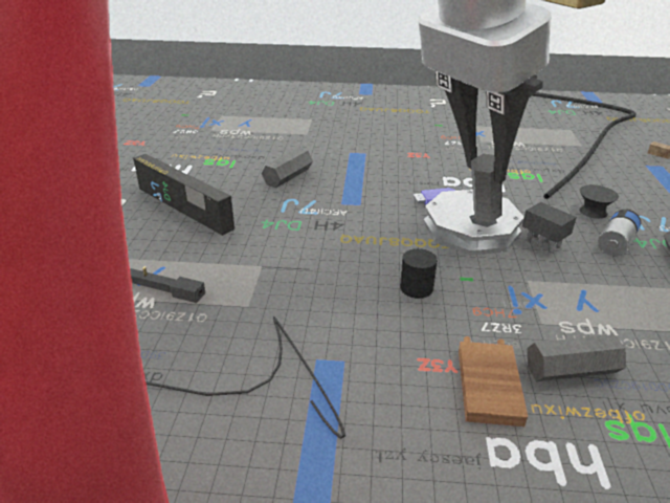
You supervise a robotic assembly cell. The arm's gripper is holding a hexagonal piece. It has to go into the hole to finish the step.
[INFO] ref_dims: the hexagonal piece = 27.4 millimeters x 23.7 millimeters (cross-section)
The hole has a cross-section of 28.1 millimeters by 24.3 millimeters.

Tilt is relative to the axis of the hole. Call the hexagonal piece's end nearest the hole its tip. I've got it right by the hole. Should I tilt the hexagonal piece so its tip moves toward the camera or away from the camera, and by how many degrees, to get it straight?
Tip toward the camera, 15°
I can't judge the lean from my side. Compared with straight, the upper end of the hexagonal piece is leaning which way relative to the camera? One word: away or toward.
toward
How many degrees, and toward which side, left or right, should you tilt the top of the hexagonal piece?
8 degrees, right
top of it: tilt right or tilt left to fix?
right
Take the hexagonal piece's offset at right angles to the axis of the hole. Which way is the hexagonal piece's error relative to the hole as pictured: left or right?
Right
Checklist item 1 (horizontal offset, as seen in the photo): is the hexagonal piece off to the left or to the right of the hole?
Right
